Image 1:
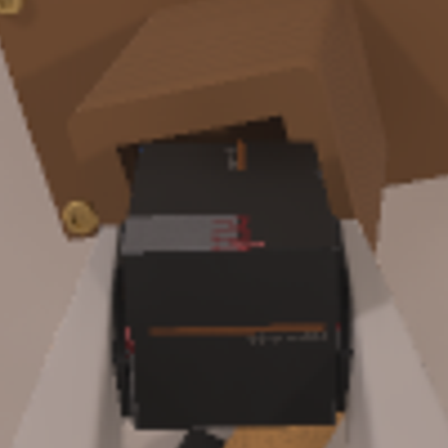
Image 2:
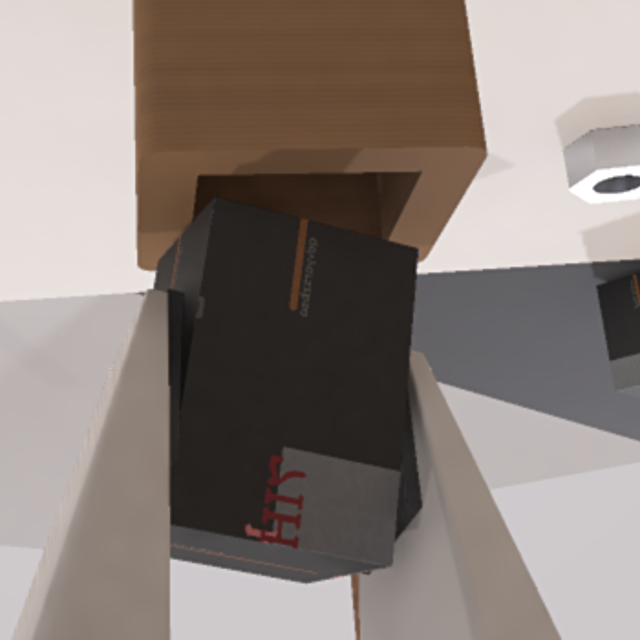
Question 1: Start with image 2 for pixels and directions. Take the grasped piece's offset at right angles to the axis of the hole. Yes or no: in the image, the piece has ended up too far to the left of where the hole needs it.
Yes

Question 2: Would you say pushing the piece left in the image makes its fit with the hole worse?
Yes

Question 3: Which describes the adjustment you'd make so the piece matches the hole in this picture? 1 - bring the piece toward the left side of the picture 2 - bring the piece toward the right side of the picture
2

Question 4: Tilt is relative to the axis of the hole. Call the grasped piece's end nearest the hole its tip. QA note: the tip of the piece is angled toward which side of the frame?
Right

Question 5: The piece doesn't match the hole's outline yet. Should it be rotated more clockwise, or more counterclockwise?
It should be rotated more counterclockwise.
